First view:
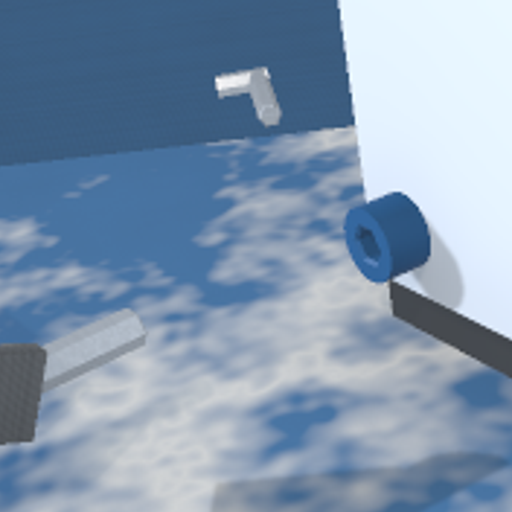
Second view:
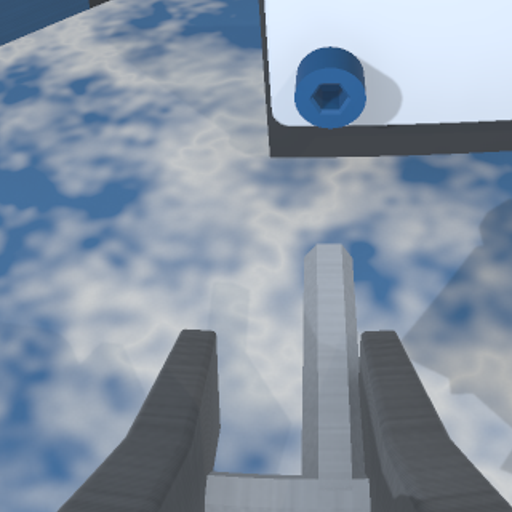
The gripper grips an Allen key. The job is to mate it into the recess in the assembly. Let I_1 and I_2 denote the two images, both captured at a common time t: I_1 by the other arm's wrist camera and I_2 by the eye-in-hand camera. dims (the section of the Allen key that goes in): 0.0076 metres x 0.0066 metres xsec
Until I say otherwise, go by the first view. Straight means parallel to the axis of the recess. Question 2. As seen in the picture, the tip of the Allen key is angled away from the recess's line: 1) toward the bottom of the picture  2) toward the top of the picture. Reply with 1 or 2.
2
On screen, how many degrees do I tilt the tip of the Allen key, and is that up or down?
3°, down
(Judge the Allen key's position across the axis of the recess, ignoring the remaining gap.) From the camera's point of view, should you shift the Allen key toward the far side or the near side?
The far side
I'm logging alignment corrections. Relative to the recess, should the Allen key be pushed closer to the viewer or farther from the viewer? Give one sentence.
It should be pushed farther from the viewer.
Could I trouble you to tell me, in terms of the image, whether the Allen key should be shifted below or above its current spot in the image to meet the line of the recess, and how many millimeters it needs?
Below, 2.9 mm
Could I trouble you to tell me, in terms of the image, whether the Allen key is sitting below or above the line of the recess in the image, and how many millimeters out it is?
Above, 2.9 mm
